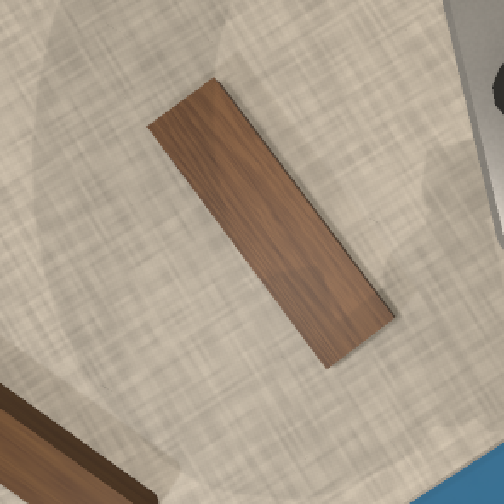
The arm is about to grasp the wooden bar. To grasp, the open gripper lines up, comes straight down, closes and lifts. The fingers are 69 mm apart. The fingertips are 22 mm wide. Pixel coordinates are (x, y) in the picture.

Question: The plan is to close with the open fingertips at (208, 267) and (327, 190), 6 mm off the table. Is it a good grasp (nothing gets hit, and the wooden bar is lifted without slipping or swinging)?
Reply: Yes.
